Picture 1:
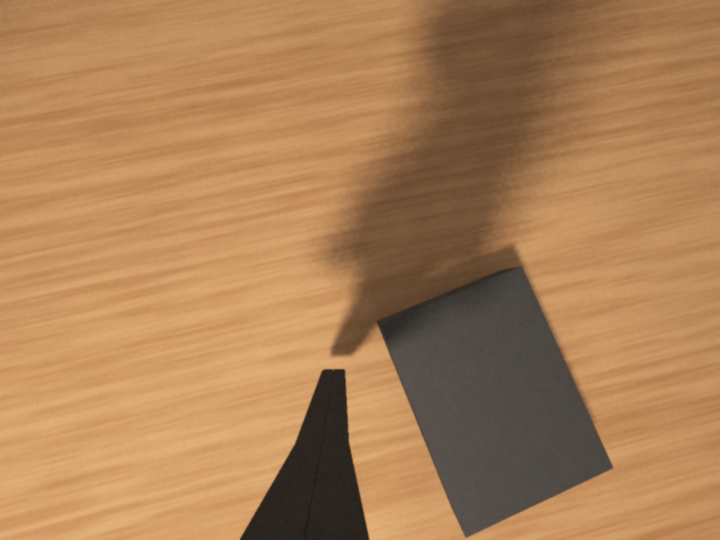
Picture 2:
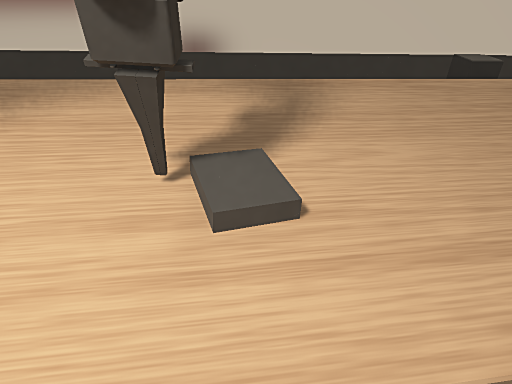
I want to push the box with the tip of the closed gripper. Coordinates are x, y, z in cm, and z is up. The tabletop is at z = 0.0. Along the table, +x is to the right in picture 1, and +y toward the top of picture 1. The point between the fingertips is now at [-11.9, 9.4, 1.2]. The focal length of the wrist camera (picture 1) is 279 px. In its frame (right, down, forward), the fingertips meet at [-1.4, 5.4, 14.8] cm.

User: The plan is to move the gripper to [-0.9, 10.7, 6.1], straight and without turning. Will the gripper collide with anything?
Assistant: No.

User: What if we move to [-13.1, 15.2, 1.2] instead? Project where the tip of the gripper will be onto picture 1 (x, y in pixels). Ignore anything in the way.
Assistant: [312, 262]

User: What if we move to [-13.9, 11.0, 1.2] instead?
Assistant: [295, 340]

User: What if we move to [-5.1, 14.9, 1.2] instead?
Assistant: [457, 268]

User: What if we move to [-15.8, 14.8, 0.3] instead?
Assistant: [268, 271]
